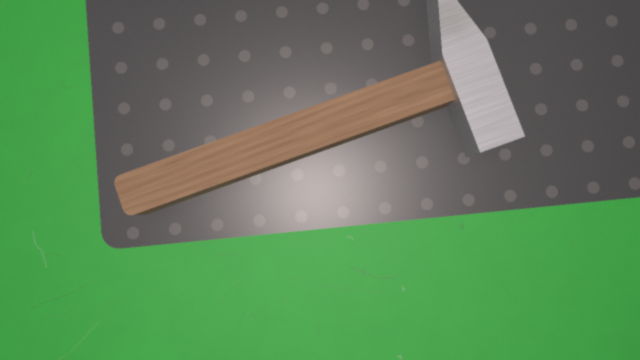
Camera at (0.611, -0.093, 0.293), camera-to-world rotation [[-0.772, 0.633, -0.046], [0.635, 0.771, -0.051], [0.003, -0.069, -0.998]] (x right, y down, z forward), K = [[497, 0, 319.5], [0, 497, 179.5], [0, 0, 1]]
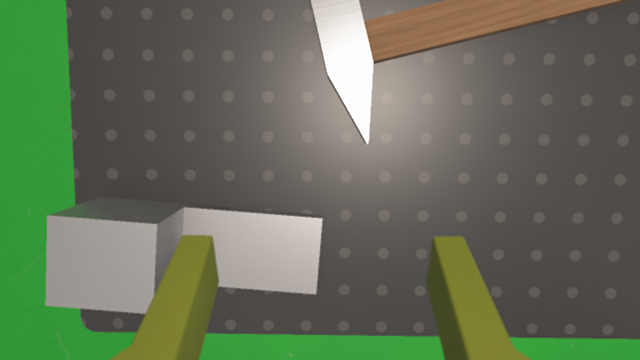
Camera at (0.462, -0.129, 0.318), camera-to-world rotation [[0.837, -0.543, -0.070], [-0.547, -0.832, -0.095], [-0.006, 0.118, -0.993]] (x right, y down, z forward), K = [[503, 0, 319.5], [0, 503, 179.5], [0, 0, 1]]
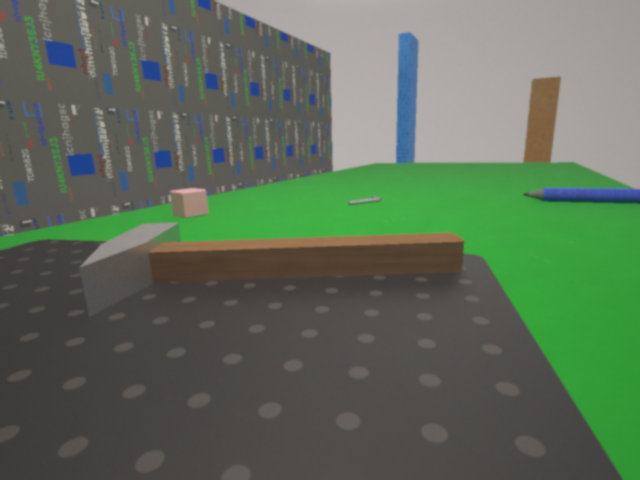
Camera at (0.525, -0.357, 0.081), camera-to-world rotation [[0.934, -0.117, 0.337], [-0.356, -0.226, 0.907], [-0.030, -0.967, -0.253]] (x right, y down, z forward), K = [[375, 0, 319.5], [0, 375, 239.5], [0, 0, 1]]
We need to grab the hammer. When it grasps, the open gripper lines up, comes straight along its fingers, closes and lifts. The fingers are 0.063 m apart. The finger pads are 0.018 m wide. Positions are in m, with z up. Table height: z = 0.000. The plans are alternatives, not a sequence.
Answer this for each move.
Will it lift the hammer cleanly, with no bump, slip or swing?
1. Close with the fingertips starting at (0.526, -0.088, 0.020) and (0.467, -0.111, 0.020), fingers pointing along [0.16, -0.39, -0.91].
No
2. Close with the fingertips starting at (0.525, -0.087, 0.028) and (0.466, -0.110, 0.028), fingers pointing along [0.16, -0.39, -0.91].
No
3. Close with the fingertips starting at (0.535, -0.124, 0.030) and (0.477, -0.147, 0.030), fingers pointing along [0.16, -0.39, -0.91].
No
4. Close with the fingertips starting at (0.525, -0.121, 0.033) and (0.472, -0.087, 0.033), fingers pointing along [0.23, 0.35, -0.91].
No
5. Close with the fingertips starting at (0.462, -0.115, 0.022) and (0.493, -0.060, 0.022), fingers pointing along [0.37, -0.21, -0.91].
No
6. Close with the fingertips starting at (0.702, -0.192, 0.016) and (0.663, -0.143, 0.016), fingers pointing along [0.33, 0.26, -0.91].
No
